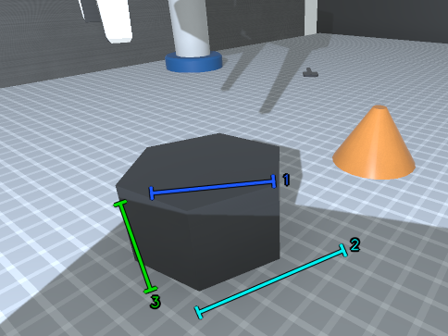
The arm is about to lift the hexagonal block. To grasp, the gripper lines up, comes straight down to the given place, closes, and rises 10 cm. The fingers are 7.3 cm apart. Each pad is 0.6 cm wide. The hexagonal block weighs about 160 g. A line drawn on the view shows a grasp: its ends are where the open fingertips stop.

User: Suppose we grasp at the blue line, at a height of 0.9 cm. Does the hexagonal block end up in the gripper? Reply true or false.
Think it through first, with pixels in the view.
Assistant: Open fingertips: (151, 193) and (273, 181)
Way in: clear.
The fingers overlap it by 3.3 cm from their tips.
They only catch its edge, so the first finger pushes it aside.
Answer: false
